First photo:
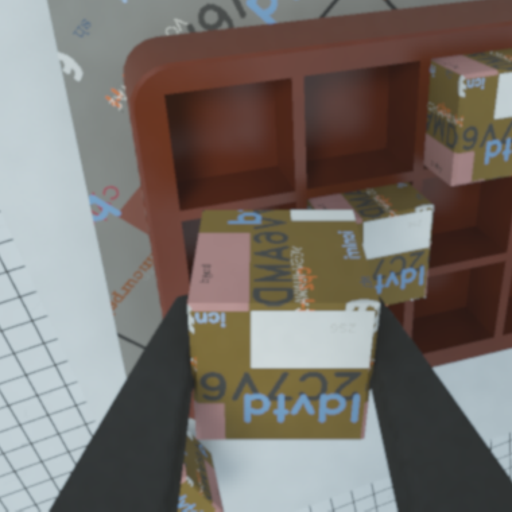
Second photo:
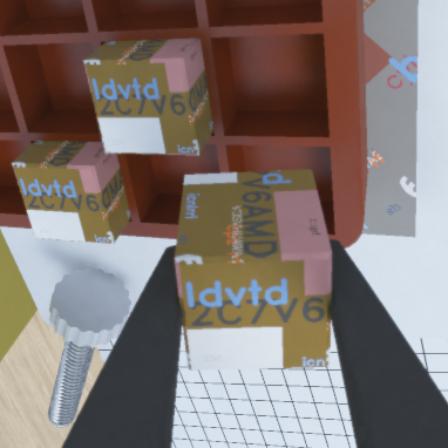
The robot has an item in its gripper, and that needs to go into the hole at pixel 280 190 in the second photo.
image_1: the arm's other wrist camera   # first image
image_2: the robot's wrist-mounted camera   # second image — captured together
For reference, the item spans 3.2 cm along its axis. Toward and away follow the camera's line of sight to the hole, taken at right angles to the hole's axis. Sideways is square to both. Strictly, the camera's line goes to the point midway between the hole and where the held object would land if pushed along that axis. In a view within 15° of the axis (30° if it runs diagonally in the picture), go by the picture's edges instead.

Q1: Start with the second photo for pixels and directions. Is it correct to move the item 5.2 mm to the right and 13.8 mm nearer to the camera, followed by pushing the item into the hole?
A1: Not yet. That move goes the wrong way. Swing the item's back end 13.3 degrees to the left and 4.9 degrees further from the camera, pivoting on its leading end. Twist it 3.5 degrees anticlockwise, as seen from its back end. Move the item 5.2 mm to the right and 13.8 mm further from the camera. Then slide it straight in.
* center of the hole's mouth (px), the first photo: (234, 146)
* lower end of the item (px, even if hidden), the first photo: (276, 269)
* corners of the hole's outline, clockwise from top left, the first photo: (164, 94), (291, 77), (295, 191), (179, 211)
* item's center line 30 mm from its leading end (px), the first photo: (281, 369)
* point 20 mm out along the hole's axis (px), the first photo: (252, 177)
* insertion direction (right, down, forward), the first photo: [-0.24, -0.42, 0.87]
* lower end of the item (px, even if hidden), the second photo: (250, 221)
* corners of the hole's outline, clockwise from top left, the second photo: (225, 144), (330, 146), (335, 235), (237, 228)
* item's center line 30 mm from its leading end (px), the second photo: (255, 309)
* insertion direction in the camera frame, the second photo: [0.28, -0.43, 0.86]
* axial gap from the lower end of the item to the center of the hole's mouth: 36.5 mm
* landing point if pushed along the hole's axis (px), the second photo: (276, 149)
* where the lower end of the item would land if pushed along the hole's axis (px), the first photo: (239, 196)
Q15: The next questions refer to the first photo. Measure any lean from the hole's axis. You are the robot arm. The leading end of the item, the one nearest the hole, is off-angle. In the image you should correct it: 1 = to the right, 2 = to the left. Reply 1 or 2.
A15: 2
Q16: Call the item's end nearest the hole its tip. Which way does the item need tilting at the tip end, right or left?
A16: Left
